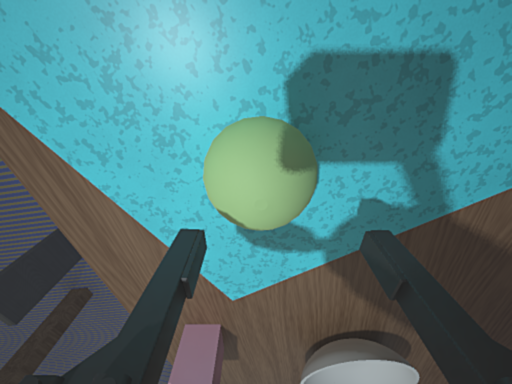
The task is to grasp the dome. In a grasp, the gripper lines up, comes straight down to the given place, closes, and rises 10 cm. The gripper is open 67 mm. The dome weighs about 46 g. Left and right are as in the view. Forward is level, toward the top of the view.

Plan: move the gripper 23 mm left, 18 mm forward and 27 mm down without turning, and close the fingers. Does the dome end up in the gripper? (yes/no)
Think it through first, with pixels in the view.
Open fingertips: [168, 174] and [300, 175]
Their height above the table: 18 mm
Way in: a finger hits the dome at [303, 190].
Answer: no
